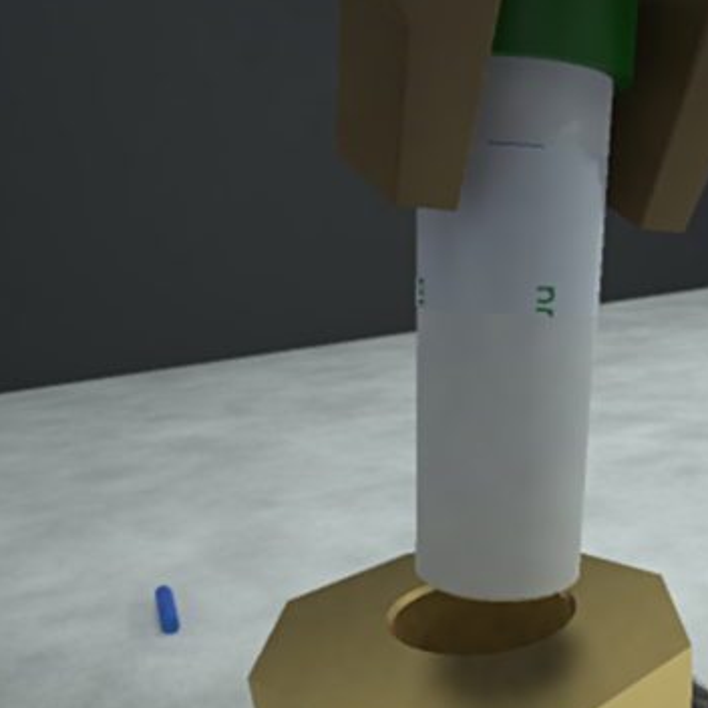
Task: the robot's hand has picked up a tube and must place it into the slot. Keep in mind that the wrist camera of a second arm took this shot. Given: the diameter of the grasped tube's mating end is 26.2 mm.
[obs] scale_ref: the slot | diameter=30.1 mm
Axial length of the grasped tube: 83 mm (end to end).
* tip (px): (497, 575)
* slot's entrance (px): (481, 610)
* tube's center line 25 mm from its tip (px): (503, 420)
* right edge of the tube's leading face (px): (569, 577)
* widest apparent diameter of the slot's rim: 179 px
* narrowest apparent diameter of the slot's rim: 75 px
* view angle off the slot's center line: 65°
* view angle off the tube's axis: 71°
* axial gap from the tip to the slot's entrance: 0.0077 m
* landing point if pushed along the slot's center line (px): (501, 618)
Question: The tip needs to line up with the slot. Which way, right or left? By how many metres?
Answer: 0.0032 m left
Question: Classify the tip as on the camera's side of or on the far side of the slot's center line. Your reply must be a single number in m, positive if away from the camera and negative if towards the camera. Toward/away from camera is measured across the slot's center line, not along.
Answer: -0.0040
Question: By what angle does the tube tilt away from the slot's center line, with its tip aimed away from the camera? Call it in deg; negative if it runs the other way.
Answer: -4
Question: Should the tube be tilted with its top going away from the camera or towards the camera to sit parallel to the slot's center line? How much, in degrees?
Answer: 4° towards
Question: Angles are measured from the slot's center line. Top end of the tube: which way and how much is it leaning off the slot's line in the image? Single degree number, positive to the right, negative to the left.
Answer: 7°
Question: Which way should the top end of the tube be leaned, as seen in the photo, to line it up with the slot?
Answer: Left
